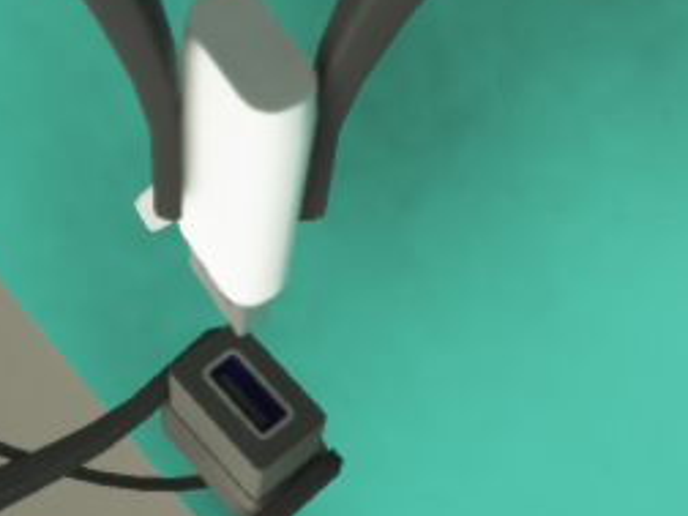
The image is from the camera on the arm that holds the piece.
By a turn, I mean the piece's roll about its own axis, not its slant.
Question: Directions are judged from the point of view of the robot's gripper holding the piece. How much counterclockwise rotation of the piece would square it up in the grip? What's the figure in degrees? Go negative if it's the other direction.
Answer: -32
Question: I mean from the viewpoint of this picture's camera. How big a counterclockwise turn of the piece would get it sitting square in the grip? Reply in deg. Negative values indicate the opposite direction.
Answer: -32
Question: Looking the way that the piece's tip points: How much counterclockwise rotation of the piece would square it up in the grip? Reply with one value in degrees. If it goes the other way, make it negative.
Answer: -32
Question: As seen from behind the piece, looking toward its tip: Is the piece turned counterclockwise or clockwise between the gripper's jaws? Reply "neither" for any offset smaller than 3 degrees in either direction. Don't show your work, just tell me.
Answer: counterclockwise
